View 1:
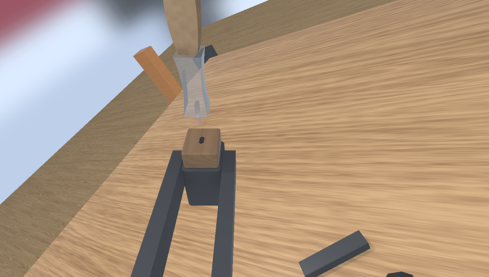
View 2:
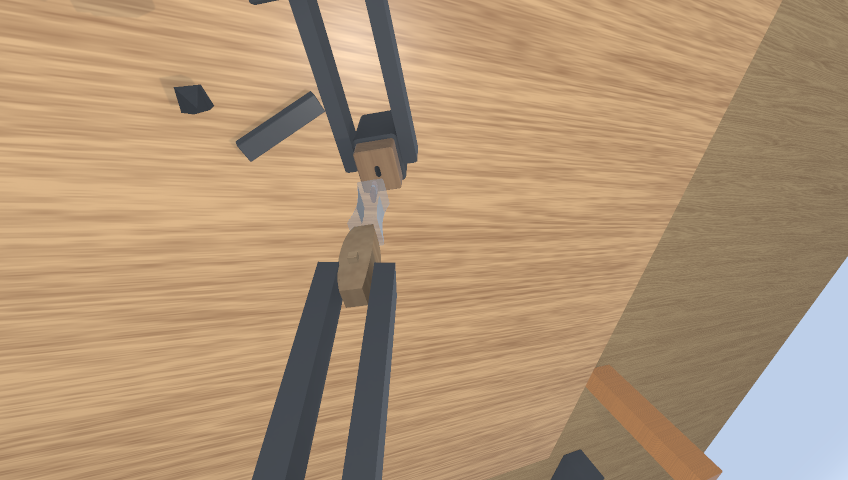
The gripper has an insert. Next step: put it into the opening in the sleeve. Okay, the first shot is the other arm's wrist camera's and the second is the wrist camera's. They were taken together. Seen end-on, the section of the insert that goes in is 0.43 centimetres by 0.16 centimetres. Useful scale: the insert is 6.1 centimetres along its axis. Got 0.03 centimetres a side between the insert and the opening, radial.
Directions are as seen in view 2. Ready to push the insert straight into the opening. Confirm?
Yes. It's lined up and straight, so push it straight in.

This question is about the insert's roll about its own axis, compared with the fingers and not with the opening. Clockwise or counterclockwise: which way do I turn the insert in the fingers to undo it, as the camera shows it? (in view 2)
clockwise

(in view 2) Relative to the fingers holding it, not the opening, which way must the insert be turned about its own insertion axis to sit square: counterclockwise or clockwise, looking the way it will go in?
Clockwise
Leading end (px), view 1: (199, 123)
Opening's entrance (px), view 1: (201, 140)
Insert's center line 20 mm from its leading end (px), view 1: (193, 81)
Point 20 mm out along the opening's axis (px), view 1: (196, 102)
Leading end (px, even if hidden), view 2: (375, 183)
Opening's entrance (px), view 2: (377, 171)
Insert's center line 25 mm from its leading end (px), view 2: (368, 221)
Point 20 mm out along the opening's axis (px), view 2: (372, 198)
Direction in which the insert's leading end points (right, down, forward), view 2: [0.01, -0.61, 0.79]
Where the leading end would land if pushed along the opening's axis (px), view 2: (377, 171)
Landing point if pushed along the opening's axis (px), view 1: (201, 140)
